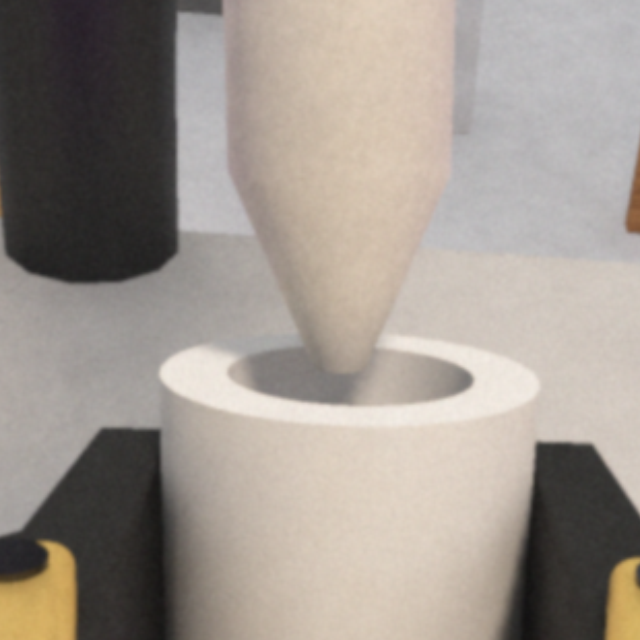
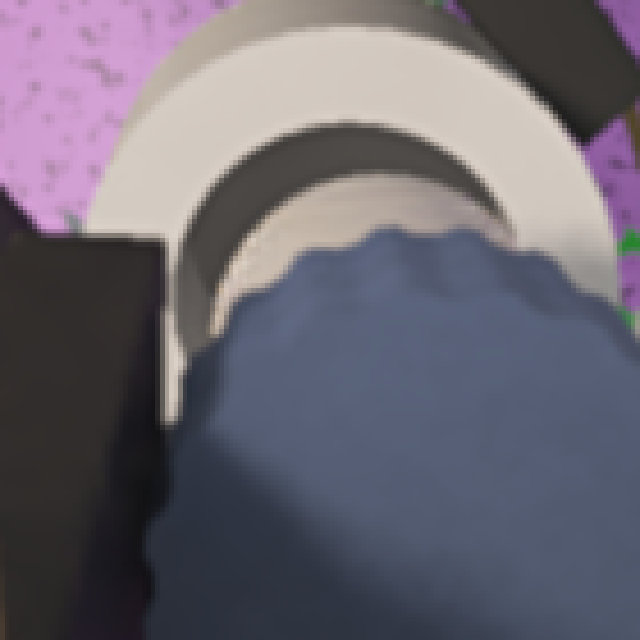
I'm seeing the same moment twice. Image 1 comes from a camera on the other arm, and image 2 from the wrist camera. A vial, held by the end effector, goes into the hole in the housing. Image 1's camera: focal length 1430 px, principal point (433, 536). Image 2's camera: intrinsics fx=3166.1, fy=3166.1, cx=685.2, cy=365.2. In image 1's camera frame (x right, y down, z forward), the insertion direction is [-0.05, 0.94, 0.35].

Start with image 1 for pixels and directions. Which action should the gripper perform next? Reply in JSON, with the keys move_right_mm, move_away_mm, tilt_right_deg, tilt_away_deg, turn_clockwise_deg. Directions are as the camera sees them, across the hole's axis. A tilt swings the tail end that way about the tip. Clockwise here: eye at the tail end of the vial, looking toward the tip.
{"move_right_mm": 0.8, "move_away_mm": -0.4, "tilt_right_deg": 1, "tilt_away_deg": 0, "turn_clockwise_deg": 0}
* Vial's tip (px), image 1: (339, 366)
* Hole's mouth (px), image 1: (351, 373)
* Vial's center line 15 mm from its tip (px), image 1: (339, 149)
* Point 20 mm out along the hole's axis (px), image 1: (359, 78)
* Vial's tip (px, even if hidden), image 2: (368, 294)
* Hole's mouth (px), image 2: (350, 298)
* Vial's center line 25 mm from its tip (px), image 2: (394, 386)
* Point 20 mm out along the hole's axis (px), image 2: (360, 379)
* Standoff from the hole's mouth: 0.4 mm
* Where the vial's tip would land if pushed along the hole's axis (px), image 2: (368, 292)
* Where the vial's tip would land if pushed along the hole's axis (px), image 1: (339, 372)

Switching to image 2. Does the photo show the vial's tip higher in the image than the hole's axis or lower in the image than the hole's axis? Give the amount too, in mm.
0.3 mm higher

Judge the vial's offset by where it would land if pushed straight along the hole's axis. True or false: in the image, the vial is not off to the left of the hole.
True
